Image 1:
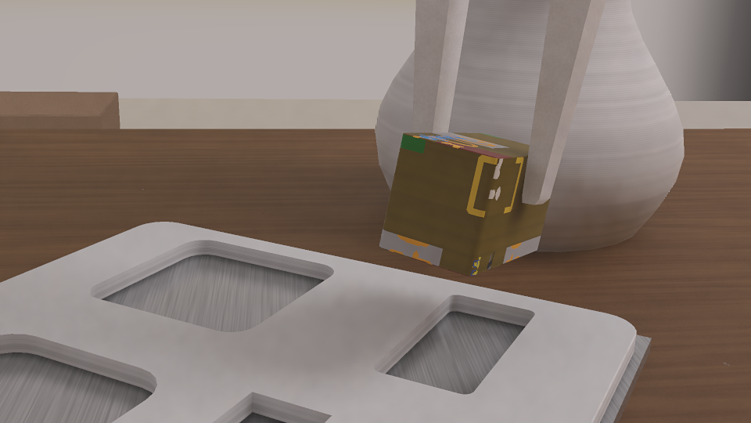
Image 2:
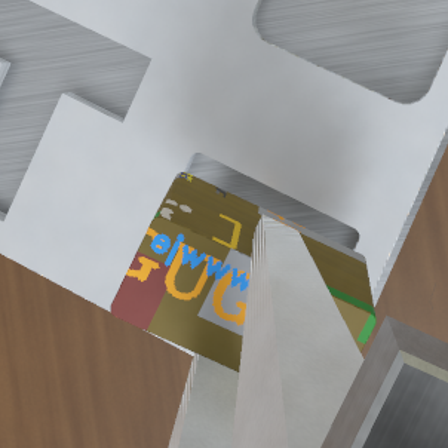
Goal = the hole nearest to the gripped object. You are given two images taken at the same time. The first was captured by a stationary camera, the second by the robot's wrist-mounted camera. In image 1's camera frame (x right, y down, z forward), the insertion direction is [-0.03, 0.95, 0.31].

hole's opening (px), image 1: (460, 338)
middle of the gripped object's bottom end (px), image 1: (464, 248)
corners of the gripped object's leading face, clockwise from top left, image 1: (375, 246), (459, 226), (539, 250), (470, 277)
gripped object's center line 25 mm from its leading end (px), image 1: (485, 156)
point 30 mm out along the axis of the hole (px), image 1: (467, 232)
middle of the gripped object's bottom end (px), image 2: (253, 255)
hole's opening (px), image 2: (258, 231)
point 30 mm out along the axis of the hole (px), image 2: (235, 262)
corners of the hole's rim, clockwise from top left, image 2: (193, 149), (362, 232), (325, 316), (157, 230)
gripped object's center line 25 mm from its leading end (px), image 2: (245, 307)
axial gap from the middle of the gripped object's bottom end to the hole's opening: 24.4 mm
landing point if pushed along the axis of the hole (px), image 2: (270, 230)
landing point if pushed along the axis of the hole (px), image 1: (458, 332)

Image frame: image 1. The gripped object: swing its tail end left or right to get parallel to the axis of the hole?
left

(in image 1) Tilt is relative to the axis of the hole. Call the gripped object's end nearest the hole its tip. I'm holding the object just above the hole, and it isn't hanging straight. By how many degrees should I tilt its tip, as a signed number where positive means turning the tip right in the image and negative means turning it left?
9°

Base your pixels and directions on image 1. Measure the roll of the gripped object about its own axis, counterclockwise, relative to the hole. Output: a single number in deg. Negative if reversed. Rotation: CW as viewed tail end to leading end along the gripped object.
-2

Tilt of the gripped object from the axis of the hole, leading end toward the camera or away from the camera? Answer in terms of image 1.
toward

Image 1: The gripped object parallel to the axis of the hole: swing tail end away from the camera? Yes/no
no

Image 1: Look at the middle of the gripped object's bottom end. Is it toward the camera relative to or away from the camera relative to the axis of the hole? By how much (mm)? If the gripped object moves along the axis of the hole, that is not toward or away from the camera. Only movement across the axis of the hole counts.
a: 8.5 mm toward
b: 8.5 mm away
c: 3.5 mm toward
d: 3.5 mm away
d

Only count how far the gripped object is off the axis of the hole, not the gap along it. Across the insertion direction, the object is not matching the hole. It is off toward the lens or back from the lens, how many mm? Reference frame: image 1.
Back from the lens, 3.5 mm.

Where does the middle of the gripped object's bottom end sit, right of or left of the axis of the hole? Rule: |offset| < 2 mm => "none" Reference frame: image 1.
none

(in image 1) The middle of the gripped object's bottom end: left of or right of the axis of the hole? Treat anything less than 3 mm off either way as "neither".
neither
